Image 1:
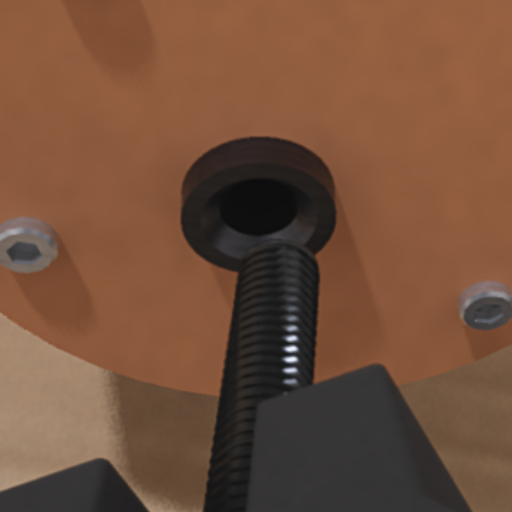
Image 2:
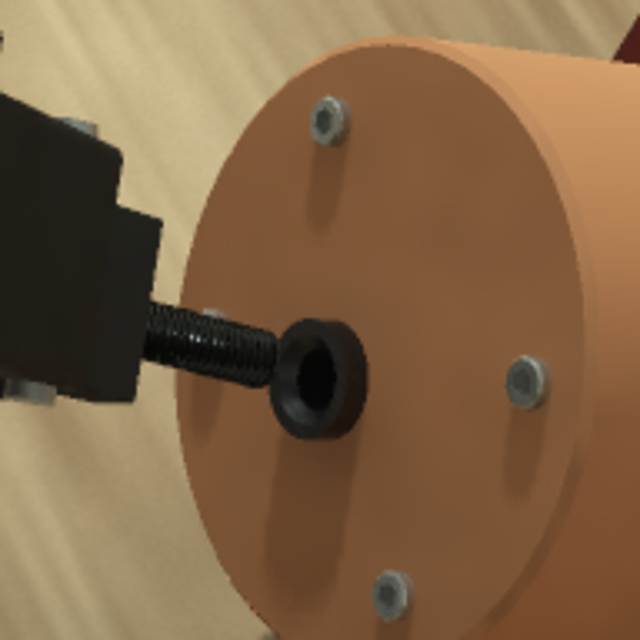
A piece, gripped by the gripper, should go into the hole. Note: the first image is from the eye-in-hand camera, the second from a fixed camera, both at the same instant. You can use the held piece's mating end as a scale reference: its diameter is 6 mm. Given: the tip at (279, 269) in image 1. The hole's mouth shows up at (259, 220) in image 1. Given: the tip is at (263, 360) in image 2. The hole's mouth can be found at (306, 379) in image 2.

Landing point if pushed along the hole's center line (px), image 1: (276, 196)
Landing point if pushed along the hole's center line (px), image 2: (322, 362)
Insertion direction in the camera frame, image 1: [-0.11, -0.62, 0.77]
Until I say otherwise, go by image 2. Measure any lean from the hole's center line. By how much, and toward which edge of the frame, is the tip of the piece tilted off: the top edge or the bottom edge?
9.3° toward the bottom edge
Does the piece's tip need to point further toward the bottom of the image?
No
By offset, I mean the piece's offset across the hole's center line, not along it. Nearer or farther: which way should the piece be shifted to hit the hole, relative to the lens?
Farther
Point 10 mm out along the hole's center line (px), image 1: (262, 317)
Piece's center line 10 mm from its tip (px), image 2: (184, 339)
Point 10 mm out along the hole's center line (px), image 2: (230, 376)
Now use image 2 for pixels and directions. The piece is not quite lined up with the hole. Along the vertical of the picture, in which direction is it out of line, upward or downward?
Upward
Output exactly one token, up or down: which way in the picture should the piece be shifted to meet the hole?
down
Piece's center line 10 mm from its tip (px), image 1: (269, 365)
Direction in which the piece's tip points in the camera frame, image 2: [0.76, 0.14, 0.64]
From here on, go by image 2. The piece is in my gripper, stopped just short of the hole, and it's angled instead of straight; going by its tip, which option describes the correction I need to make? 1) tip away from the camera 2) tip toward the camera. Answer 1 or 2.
1
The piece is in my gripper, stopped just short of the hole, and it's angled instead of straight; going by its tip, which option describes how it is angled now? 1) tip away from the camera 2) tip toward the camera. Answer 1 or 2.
2
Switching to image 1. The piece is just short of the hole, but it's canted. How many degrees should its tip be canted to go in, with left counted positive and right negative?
+5.5°
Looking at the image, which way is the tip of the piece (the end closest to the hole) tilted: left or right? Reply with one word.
right
